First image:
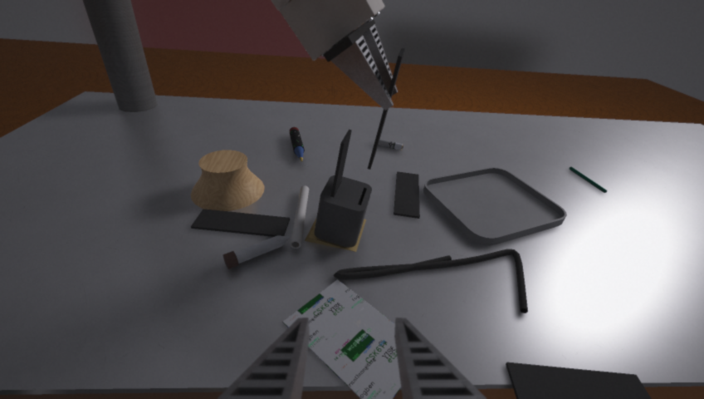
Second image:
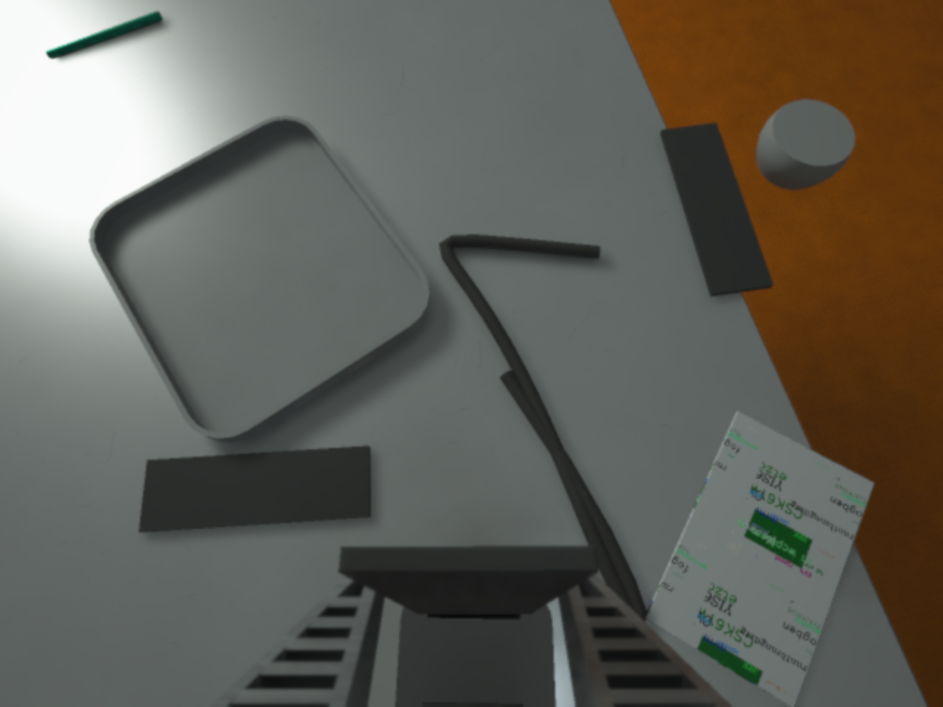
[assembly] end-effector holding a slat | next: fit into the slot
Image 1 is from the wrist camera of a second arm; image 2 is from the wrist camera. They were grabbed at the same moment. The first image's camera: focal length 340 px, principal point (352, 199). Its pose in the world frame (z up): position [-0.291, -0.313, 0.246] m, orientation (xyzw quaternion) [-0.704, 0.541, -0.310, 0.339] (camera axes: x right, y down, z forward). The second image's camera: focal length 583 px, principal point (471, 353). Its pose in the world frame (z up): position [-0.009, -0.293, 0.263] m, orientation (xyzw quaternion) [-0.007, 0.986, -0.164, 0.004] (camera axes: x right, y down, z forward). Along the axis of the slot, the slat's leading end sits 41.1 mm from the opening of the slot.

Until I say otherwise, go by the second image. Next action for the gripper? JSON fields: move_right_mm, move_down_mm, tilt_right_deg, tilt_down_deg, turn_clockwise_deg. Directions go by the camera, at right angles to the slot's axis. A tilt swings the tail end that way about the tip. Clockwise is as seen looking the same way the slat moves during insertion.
{"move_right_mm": 0.1, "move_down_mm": 0.1, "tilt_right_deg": 0, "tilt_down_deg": 1, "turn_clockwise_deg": 1}
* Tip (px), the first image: (371, 161)
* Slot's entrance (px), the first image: (362, 196)
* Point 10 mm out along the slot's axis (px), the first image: (364, 188)
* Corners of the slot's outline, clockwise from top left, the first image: (363, 187), (366, 188), (360, 205), (357, 204)
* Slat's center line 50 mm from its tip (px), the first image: (385, 111)
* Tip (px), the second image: (474, 607)
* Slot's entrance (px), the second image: (474, 613)
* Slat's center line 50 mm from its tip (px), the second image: (472, 592)
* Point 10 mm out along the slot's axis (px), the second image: (474, 612)
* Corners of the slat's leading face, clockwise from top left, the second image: (417, 601), (530, 601), (531, 613), (417, 613)
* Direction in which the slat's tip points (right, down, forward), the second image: [0.01, 0.45, 0.89]
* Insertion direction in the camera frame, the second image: [0.00, 0.43, 0.90]
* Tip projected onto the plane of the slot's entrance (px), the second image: (474, 612)
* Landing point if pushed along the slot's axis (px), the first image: (362, 196)
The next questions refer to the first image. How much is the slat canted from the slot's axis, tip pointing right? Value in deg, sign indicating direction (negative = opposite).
-1
